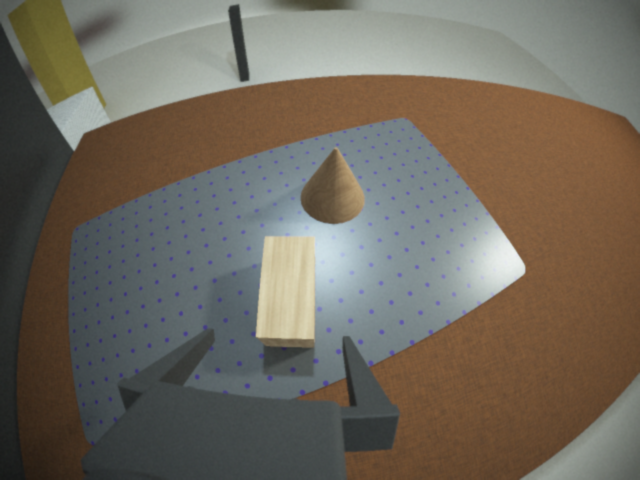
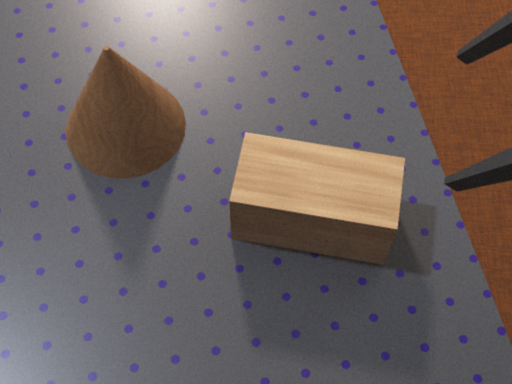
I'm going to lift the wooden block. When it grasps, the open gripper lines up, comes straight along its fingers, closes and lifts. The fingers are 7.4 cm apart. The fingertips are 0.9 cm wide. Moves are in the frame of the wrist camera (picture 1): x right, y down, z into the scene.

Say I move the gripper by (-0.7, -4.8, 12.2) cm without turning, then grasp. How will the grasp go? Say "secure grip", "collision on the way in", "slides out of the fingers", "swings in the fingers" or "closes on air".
secure grip

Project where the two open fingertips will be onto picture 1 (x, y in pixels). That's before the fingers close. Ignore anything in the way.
(249, 247) and (325, 249)

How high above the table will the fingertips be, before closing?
4.0 cm

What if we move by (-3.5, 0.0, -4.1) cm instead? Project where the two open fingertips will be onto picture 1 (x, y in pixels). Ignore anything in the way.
(125, 351) and (267, 373)

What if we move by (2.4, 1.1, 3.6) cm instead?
(265, 334) and (372, 337)

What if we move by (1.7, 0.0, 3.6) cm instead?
(254, 320) and (362, 323)

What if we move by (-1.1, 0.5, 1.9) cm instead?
(210, 331) and (322, 339)
